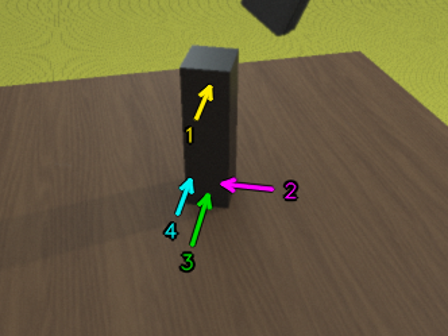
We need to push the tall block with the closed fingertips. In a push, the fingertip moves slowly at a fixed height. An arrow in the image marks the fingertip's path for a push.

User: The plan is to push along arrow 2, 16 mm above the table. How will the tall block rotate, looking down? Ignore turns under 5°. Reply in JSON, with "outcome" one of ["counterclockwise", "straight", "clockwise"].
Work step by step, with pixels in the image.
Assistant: The push goes from [271, 189] to [223, 183].
In the image, it goes mostly left.
The center of mass is at [211, 130]. Projected to the push's height, it's at [211, 169].
The push's line passes below the center of mass.
Pushing left, below the center of mass, turns it clockwise.
Answer: {"outcome": "clockwise"}
